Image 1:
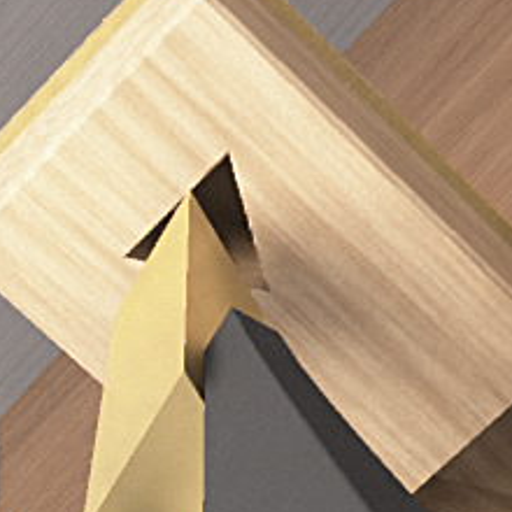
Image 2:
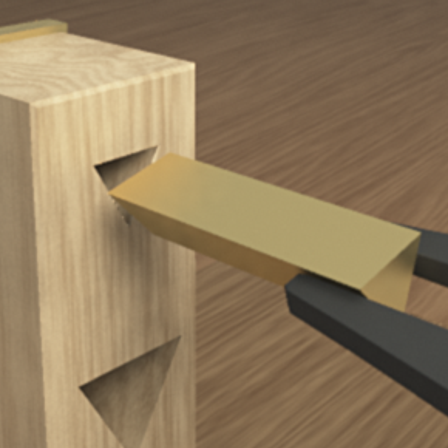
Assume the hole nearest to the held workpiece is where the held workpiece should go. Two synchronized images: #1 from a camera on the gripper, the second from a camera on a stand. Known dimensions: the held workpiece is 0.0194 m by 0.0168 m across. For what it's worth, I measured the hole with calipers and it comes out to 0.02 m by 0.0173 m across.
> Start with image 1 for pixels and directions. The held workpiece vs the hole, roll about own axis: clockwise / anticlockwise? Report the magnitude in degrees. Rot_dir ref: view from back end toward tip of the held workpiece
Anticlockwise, 14.1°
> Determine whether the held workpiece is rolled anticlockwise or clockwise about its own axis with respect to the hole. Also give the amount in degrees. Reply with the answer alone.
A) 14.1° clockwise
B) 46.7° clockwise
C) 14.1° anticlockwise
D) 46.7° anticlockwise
C
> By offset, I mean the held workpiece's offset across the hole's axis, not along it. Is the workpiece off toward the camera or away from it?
away
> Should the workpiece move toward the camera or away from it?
toward
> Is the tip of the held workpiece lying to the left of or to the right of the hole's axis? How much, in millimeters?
Left, 2 mm
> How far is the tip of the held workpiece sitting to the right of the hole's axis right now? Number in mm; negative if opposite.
-2
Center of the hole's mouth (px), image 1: [207, 235]
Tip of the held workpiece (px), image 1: [189, 273]
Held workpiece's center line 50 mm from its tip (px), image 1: [185, 417]
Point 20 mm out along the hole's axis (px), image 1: [207, 279]
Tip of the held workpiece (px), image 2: [144, 193]
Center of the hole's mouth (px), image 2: [128, 179]
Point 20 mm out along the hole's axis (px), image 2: [189, 201]
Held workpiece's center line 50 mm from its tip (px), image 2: [321, 258]
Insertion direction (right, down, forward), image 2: [-0.73, -0.20, 0.66]
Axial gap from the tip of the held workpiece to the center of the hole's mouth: 9 mm
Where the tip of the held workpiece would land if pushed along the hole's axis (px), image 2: [116, 183]
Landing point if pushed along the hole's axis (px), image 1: [189, 253]
